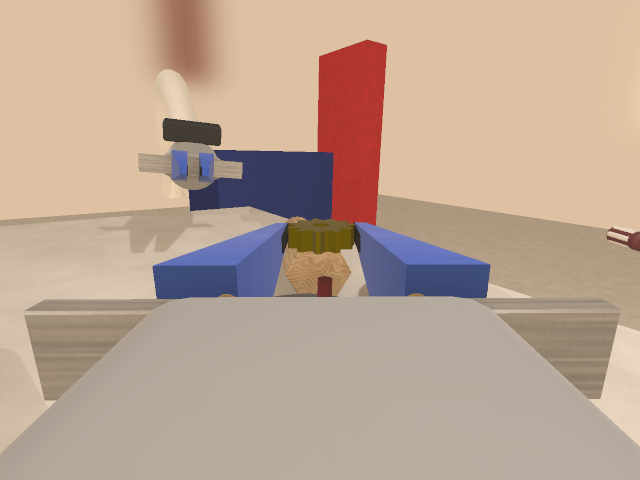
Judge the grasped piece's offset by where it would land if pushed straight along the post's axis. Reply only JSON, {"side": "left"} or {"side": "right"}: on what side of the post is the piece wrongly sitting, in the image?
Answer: {"side": "left"}

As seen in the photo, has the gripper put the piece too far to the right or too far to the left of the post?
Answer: It has put it too far to the left.
